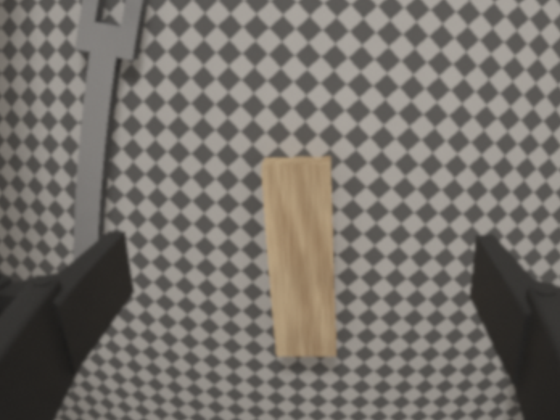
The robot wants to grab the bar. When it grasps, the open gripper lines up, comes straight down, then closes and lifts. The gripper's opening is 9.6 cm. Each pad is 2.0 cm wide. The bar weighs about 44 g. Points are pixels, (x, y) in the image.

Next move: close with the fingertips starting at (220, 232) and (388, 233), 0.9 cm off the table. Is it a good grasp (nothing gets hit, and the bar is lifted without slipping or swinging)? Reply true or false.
true
